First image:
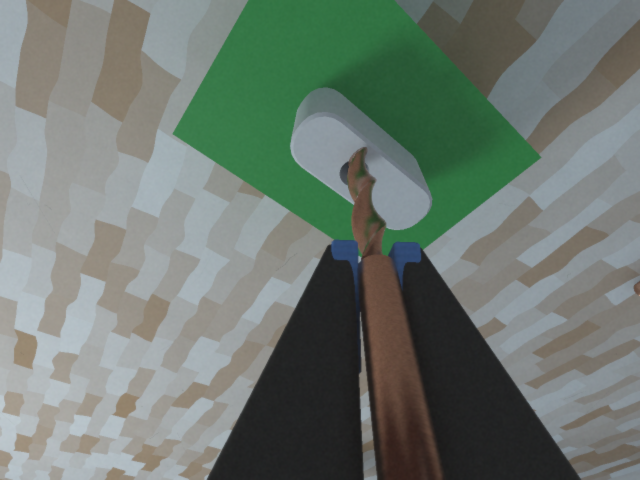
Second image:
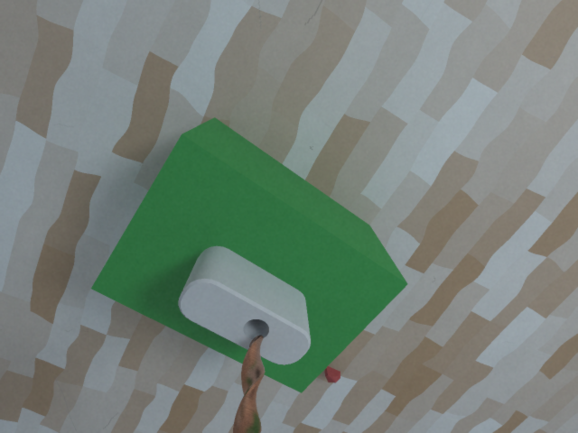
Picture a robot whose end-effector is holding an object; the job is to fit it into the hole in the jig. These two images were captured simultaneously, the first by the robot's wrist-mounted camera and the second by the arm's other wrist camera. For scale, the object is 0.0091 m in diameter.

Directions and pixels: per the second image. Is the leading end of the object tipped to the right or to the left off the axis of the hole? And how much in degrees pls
1° right
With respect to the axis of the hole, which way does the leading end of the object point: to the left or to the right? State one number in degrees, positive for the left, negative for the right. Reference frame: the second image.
-1
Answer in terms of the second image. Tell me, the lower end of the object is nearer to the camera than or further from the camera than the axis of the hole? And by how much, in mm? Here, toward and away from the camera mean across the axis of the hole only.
7 mm further
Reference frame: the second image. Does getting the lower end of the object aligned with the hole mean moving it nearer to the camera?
Yes
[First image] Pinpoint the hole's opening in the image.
(354, 173)
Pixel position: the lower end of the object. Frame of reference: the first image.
(357, 156)
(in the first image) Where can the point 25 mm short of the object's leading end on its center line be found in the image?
(364, 194)
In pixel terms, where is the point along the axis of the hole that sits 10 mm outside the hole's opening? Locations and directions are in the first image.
(356, 187)
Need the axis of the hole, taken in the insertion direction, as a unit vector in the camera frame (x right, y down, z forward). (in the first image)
[0.01, -0.61, 0.79]
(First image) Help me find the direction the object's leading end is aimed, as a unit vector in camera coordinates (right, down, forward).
[0.00, -0.62, 0.78]
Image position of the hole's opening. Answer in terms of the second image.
(256, 329)
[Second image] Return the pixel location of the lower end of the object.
(256, 342)
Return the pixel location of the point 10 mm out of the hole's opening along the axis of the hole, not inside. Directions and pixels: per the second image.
(254, 347)
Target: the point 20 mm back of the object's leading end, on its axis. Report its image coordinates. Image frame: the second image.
(252, 381)
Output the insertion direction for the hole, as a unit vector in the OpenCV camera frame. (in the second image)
[-0.03, -0.37, 0.93]
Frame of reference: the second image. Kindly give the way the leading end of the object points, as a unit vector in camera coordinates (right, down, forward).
[-0.02, -0.37, 0.93]
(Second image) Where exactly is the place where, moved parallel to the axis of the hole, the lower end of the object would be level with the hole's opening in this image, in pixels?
(256, 341)
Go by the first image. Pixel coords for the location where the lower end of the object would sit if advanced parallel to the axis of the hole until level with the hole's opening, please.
(357, 156)
